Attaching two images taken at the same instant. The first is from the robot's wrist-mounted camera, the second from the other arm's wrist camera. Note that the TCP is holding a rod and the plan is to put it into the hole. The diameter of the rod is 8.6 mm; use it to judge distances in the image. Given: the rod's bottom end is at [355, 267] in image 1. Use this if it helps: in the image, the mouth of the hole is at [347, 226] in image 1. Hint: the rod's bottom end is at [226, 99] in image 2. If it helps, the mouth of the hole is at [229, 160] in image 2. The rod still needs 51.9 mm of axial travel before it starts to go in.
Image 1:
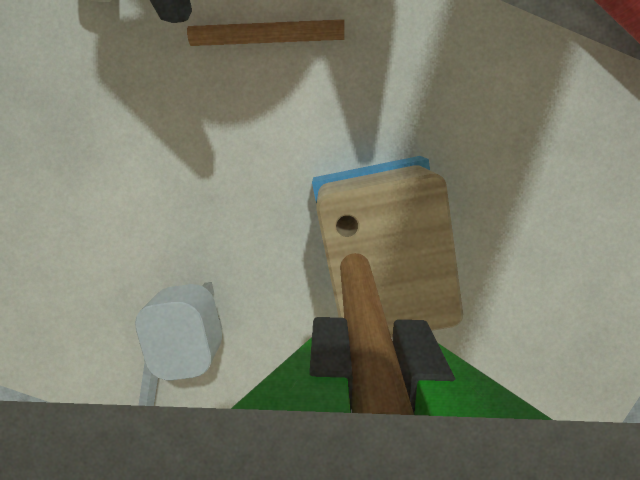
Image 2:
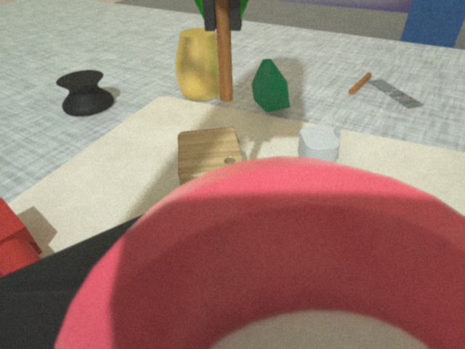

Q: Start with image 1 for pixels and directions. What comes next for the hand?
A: It's lined up and straight, so guide it straight in.
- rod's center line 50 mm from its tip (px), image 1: [371, 355]
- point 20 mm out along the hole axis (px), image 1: [349, 239]
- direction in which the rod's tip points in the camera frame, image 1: [0.03, -0.26, 0.97]
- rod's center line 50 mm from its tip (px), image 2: [223, 20]
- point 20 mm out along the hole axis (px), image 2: [228, 138]
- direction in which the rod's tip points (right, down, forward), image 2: [0.03, 0.77, 0.63]
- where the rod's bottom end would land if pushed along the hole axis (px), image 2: [229, 160]
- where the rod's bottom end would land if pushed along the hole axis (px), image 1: [347, 226]
